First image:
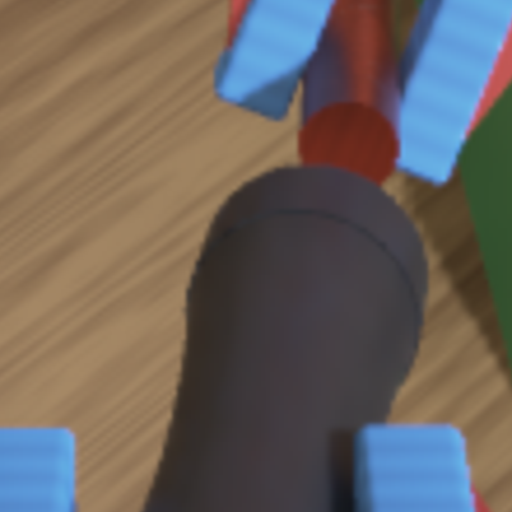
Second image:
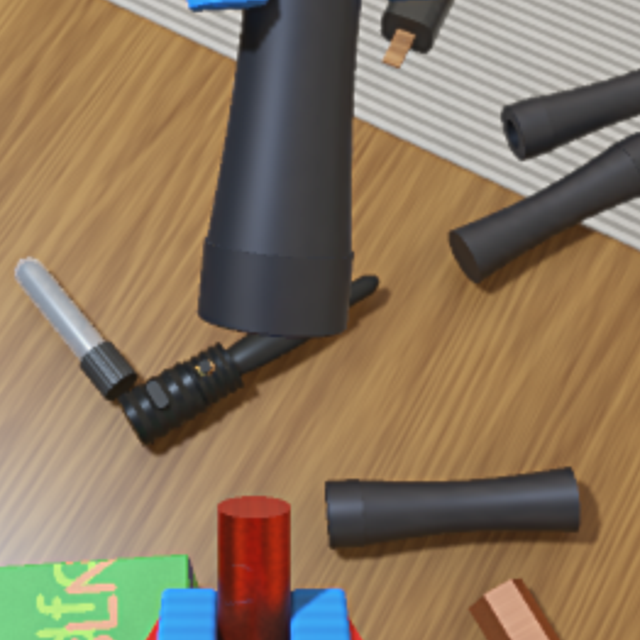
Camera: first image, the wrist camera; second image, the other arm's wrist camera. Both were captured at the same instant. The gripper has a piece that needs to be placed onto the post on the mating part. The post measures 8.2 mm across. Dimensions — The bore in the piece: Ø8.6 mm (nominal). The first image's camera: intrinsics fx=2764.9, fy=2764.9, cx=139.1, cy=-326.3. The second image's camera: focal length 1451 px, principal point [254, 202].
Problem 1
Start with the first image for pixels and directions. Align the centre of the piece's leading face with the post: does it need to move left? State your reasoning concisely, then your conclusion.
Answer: Leading end at [314, 269], post at [349, 148]
Gap along the axis ≈ 20.6 mm
Pushed straight on, it lands at [320, 152]
Its miss has a component of 28.1 px left
Scale that way ≈ 12.46 px/mm
Offset = 28.1 / 12.46 = 2.3 mm
Answer: No
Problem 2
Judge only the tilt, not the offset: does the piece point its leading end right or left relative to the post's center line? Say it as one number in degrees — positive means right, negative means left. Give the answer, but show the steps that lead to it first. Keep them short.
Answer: Leading end at [314, 269]
30 mm back along its center line: [265, 466]
If it were straight, that would be at [304, 488]
The difference has a component of 39.9 px left
At about 15.93 px/mm, that's 39.9 / 15.93 = 2.5 mm
Its tail end leans asin(2.5 / 30) = 5° that way, so its leading end points right
Answer: +5
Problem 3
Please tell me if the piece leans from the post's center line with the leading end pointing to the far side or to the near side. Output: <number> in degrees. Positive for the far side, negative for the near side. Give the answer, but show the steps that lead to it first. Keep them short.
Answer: If it were straight, the piece would be seen about 27° from end-on
It's seen about 25° from end-on
Its tail end leans 27 - 25 = 2° to the near side, so its leading end points to the far side
Answer: +2
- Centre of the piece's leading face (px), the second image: [271, 322]
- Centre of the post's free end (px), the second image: [254, 506]
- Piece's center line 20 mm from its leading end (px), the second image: [288, 143]
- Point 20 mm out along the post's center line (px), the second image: [254, 329]
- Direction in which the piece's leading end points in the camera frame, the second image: [-0.09, 0.99, 0.11]
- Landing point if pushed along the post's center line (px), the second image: [271, 503]
